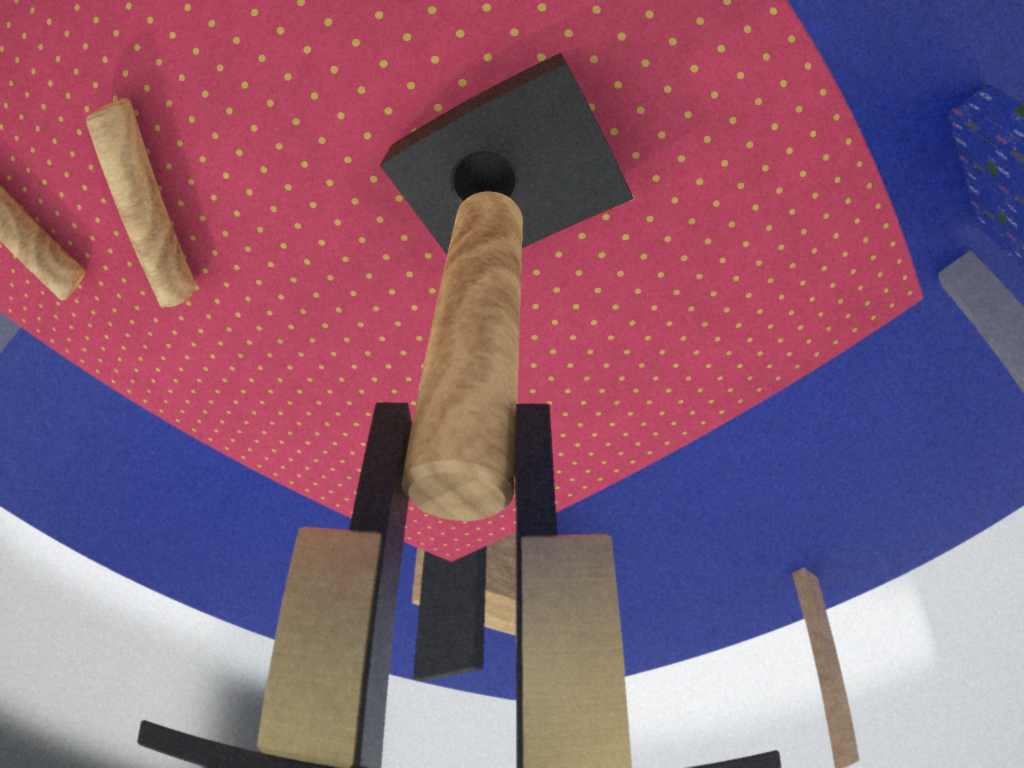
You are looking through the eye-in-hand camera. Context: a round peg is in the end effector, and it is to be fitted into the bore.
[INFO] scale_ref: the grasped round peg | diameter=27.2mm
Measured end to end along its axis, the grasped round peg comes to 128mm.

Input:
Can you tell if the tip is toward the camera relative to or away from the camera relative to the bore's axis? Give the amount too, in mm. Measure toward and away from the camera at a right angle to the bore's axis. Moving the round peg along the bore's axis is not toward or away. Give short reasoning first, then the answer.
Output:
Tip at (489, 218), bore at (484, 182)
Gap along the axis ≈ 27.1 mm
Pushed straight in, it lands at (491, 191)
Its miss has a component of 7.8 px away from the camera
Scale that way ≈ 1.98 px/mm
Offset = 7.8 / 1.98 = 3.9 mm
Final answer: 3.9 mm away
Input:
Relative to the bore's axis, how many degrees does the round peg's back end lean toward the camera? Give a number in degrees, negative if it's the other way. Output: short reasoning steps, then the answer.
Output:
Tip at (489, 218)
50 mm back along its center line: (480, 292)
If it were straight, that would be at (484, 286)
The difference has a component of 6.3 px away from the camera
At about 2.43 px/mm, that's 6.3 / 2.43 = 2.6 mm
Its back end leans asin(2.6 / 50) = 3° that way, so its tip points toward the camera
Final answer: -3
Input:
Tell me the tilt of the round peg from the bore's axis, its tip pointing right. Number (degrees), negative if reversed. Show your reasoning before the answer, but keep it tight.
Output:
Tip at (489, 218)
50 mm back along its center line: (480, 292)
If it were straight, that would be at (484, 286)
The difference has a component of 3.9 px left
At about 2.99 px/mm, that's 3.9 / 2.99 = 1.3 mm
Its back end leans asin(1.3 / 50) = 1° that way, so its tip points right
Final answer: 1
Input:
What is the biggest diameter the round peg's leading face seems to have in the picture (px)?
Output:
56
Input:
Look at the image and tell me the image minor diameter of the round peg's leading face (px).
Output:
48
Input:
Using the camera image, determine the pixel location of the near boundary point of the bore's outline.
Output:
(486, 154)
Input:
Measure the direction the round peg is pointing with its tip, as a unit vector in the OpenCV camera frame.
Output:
[0.03, -0.74, 0.67]
